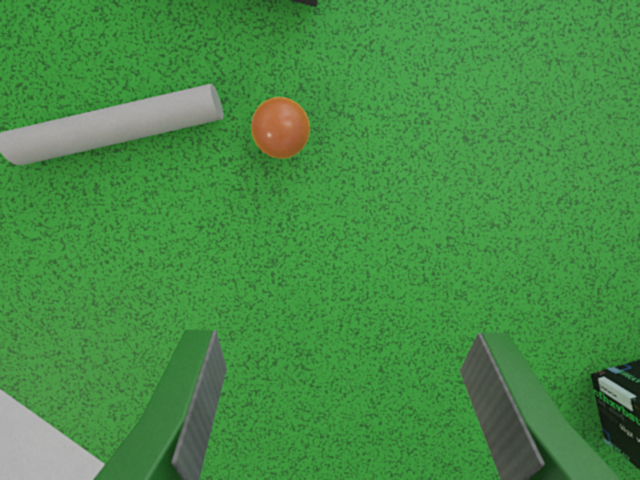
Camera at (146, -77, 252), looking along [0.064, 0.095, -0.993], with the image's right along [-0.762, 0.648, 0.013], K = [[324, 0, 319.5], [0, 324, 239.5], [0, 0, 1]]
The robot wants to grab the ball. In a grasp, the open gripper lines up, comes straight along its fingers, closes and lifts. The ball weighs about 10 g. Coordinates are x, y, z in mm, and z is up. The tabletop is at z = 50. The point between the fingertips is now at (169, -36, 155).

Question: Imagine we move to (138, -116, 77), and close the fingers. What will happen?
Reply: It slips out of the fingers as they lift.

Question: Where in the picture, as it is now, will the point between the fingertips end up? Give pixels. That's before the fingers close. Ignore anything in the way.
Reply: (279, 134)
